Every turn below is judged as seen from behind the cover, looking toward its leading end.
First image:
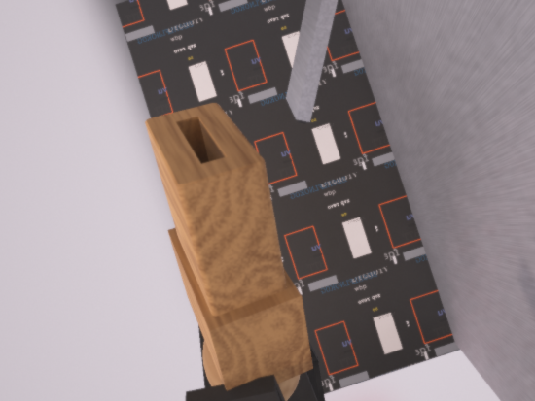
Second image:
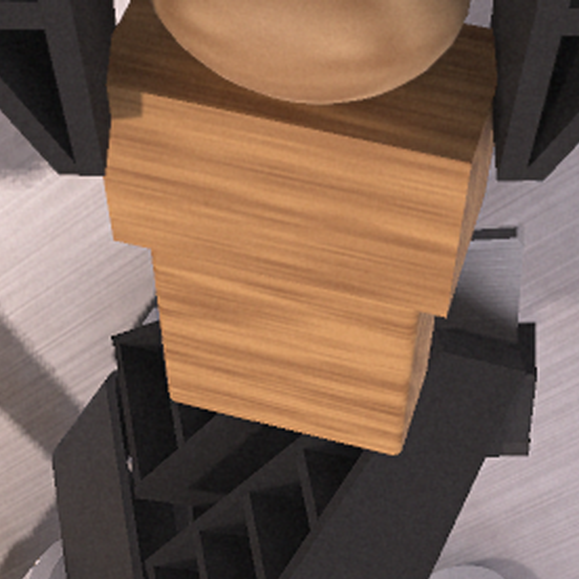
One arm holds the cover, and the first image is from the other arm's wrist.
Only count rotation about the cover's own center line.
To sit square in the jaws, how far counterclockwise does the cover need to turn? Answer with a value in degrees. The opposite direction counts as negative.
16.0
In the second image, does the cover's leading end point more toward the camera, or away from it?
Away
